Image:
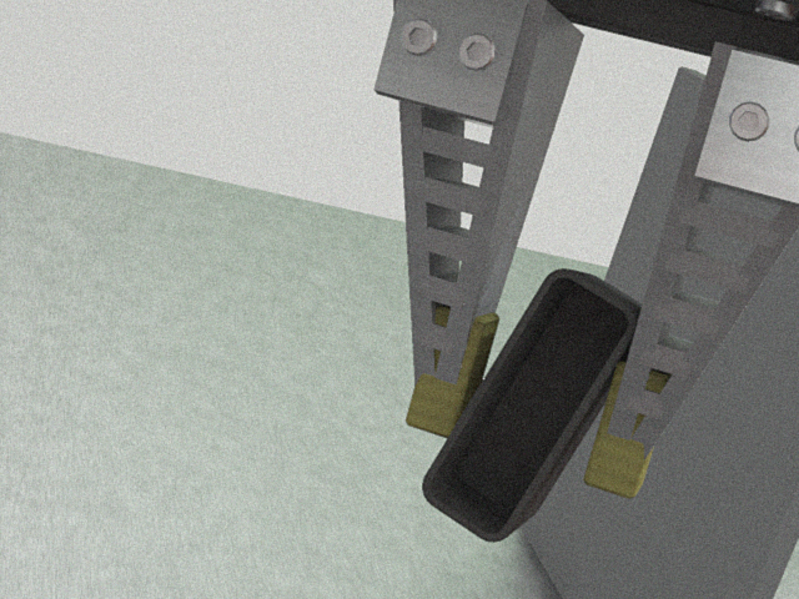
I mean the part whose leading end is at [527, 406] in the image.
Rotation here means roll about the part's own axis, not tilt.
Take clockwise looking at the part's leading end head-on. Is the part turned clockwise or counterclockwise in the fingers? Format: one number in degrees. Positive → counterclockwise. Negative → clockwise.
-15

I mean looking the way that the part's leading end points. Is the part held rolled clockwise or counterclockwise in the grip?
counterclockwise

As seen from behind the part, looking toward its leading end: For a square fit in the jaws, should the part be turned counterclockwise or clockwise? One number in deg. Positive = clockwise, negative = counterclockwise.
15

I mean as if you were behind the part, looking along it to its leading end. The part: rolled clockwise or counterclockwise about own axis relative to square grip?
counterclockwise
